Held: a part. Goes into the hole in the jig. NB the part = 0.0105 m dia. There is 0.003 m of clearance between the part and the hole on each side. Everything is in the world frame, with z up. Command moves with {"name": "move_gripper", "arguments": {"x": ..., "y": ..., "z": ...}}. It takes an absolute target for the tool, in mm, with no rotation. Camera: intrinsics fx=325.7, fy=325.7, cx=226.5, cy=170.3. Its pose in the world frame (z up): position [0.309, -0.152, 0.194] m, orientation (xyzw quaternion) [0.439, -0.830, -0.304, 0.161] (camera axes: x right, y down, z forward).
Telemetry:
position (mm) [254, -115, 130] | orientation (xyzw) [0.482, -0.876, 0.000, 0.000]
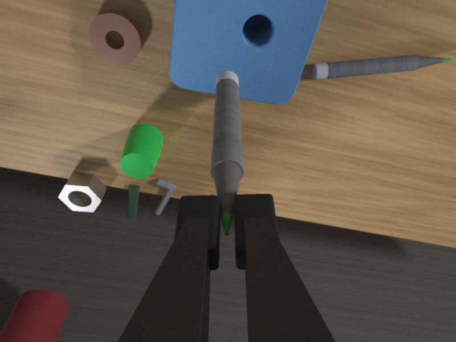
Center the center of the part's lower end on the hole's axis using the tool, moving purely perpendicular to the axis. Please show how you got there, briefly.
Now at [254, -115, 130]
Move by [-1, -20, 0]
x: 254 - 1 = 253
y: -115 - 20 = -135
z: 130 + 0 = 130
So: {"name": "move_gripper", "arguments": {"x": 253, "y": -135, "z": 130}}
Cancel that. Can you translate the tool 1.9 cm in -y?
{"name": "move_gripper", "arguments": {"x": 254, "y": -134, "z": 130}}
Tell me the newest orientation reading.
[0.482, -0.876, 0.000, 0.000]
